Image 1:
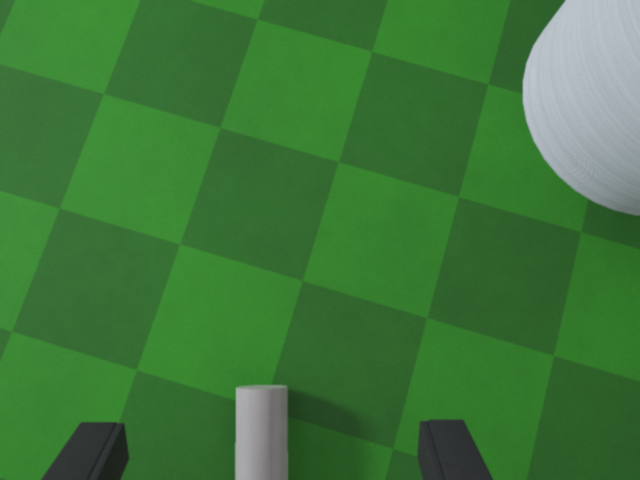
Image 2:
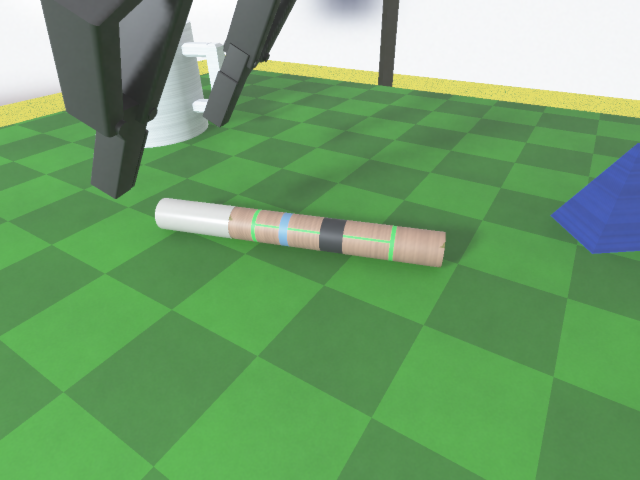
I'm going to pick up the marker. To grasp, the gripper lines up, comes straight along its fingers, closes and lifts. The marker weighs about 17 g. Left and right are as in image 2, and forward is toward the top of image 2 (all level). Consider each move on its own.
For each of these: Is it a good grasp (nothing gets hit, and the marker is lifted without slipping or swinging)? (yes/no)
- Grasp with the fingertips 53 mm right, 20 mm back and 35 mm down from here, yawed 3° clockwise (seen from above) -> yes
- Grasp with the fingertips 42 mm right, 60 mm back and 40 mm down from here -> no
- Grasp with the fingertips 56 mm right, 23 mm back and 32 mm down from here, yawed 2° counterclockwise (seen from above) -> yes
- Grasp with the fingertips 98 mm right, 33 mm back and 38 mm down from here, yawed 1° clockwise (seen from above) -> yes
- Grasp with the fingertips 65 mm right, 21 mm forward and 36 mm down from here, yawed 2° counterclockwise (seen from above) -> no
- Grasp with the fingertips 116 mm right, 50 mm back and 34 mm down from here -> yes
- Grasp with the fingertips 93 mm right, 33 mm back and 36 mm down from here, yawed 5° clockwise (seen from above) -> yes
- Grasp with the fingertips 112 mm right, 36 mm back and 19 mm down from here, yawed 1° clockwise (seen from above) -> no
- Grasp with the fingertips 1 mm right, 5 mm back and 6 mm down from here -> no
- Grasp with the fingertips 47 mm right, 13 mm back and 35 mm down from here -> yes
